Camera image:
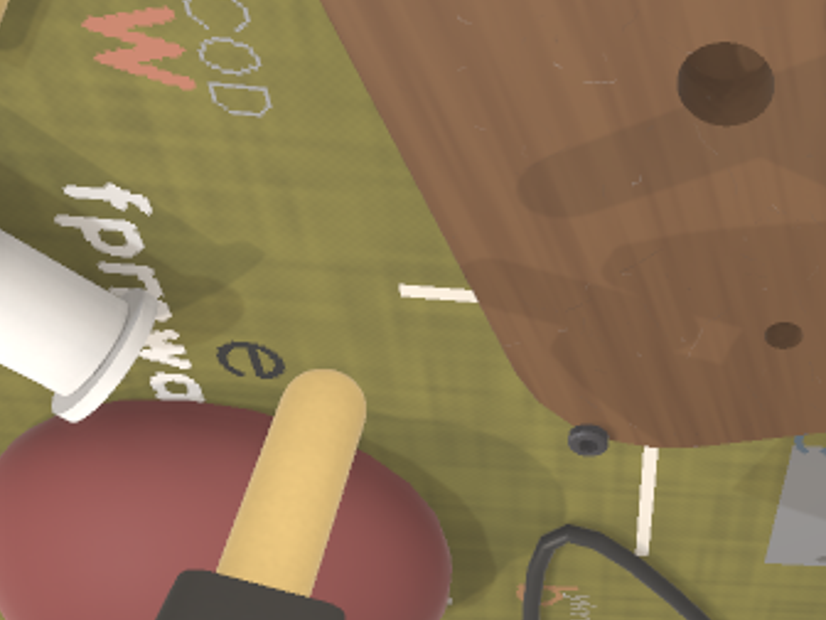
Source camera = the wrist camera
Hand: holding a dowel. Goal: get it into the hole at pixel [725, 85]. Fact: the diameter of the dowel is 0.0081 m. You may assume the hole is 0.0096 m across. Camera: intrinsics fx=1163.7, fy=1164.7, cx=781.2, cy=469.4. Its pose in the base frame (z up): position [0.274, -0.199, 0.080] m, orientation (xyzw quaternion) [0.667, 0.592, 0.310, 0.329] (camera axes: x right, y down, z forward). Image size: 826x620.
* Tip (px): [334, 379]
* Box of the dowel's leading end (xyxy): [315, 367, 352, 391]
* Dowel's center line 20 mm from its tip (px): [278, 542]
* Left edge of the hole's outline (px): [677, 74]
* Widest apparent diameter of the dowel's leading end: 39 px
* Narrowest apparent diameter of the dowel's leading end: 22 px
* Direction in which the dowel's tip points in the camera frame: [0.02, -0.79, 0.61]
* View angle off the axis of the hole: 35°
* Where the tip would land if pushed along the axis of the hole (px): [369, 249]
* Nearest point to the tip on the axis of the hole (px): [724, 218]
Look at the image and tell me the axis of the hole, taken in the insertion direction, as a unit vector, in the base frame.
[0.00, 0.00, -1.00]
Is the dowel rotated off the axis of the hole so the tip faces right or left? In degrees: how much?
Right, 3°
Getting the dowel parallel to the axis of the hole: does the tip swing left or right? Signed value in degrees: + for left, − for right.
3
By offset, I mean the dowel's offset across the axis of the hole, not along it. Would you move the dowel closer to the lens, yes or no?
Yes
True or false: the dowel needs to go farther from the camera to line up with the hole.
False
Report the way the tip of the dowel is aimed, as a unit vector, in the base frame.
[0.03, 0.04, -1.00]
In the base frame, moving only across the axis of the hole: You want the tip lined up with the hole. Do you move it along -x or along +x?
-x
